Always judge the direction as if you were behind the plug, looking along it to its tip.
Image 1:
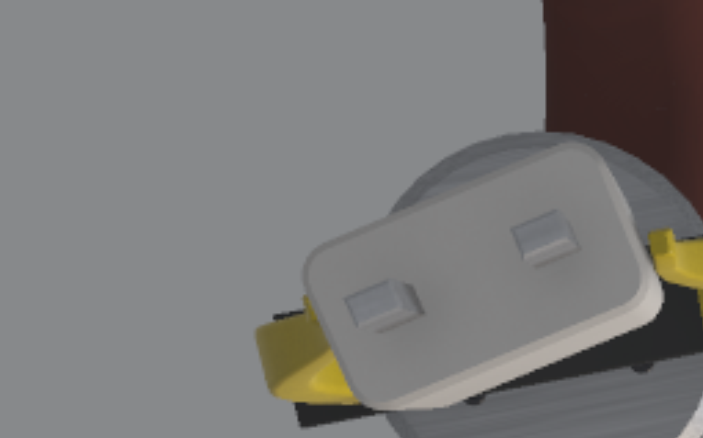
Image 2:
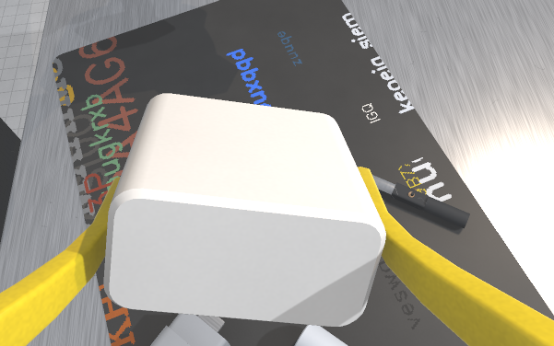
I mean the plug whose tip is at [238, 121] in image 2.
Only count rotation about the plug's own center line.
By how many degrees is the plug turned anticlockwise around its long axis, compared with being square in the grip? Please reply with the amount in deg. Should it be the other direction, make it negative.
-11
